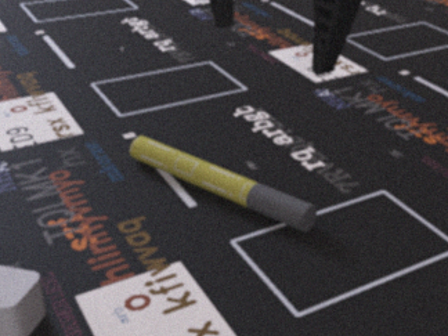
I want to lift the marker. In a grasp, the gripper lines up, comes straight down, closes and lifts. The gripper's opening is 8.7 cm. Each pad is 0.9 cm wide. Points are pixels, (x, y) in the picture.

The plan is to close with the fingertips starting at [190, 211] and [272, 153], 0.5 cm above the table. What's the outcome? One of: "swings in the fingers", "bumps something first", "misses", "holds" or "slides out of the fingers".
holds
